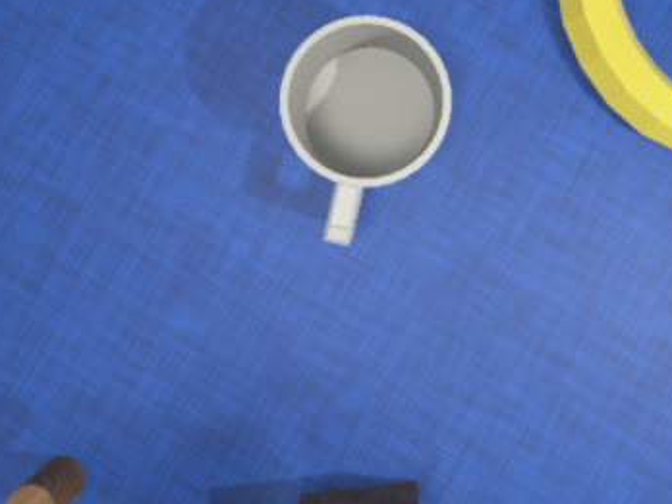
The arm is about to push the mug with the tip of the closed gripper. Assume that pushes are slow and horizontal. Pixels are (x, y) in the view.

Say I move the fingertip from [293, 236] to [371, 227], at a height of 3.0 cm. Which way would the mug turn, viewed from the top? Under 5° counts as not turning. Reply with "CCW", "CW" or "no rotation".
CCW
